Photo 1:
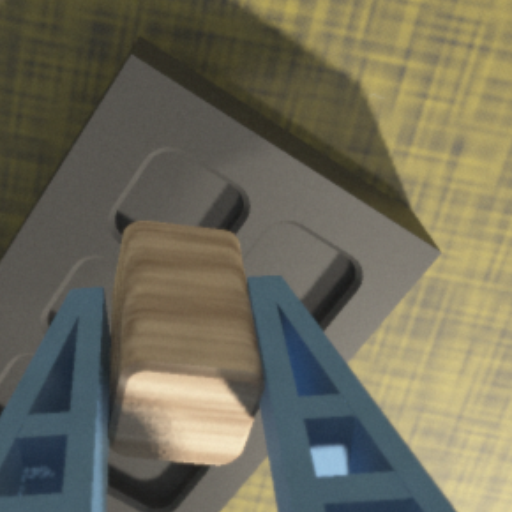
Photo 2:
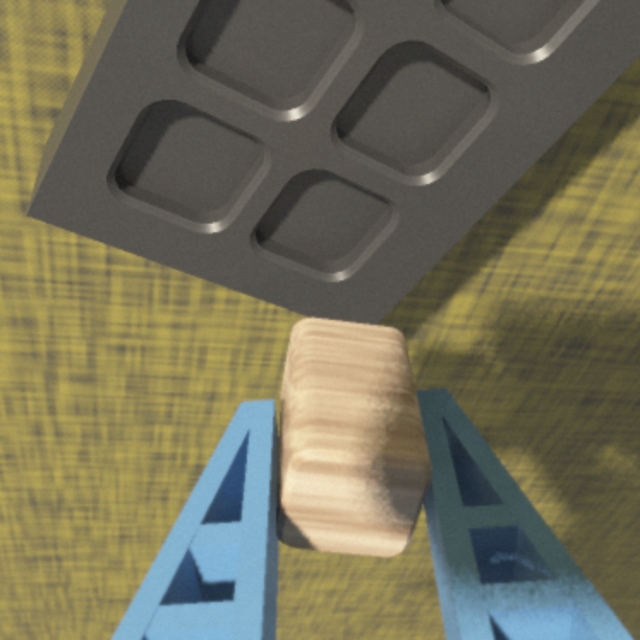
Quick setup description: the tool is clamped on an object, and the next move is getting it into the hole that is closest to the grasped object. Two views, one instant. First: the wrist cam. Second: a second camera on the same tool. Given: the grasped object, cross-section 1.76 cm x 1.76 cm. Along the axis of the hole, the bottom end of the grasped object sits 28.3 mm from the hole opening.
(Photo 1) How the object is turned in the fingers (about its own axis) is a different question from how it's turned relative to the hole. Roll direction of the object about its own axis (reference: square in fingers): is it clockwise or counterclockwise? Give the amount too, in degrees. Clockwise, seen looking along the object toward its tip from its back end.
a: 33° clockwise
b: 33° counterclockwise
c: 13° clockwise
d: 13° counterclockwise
c
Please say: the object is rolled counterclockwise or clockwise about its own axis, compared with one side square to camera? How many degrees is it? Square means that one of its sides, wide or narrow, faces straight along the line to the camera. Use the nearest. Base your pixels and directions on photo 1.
13° clockwise
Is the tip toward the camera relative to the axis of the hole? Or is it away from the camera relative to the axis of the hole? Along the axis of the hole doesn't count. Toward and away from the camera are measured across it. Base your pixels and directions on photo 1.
Toward
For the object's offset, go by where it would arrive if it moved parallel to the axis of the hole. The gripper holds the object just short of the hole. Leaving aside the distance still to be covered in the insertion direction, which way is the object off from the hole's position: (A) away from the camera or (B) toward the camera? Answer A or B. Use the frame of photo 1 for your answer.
B
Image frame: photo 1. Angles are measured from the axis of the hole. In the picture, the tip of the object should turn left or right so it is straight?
right
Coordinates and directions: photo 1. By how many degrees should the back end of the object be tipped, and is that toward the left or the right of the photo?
5°, toward the left.
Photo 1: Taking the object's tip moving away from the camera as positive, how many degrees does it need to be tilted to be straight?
14°
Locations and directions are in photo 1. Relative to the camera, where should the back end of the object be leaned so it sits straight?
Toward the camera
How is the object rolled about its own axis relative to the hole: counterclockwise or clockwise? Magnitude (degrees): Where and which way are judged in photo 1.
23° counterclockwise
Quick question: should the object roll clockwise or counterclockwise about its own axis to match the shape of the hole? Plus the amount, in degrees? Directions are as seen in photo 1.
23° clockwise
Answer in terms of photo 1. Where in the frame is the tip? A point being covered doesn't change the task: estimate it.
[174, 266]
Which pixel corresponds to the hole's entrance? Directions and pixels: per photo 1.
[178, 215]
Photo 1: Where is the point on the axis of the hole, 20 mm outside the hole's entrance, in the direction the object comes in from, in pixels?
[175, 261]
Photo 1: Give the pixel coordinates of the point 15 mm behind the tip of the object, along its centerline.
[178, 338]
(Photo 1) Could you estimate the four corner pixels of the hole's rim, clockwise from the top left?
[162, 144], [253, 200], [193, 281], [105, 228]
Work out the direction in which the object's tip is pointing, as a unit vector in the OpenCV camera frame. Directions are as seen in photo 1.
[-0.03, -0.55, 0.83]
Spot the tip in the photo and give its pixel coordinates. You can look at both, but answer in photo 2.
[341, 365]
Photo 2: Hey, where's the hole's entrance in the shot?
[324, 229]
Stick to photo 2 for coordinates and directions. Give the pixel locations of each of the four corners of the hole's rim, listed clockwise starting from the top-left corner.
[306, 166], [403, 211], [339, 283], [246, 246]
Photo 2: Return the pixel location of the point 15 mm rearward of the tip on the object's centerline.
[346, 432]
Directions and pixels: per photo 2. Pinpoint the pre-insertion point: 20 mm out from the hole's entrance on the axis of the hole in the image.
[336, 312]
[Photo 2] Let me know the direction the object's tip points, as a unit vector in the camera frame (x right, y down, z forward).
[-0.03, -0.53, 0.85]
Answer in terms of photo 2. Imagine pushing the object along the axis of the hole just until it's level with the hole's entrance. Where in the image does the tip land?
[324, 242]
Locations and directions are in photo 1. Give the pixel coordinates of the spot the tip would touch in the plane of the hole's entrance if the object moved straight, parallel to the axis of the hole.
[178, 199]
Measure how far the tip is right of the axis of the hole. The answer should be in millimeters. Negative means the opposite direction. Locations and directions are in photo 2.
0
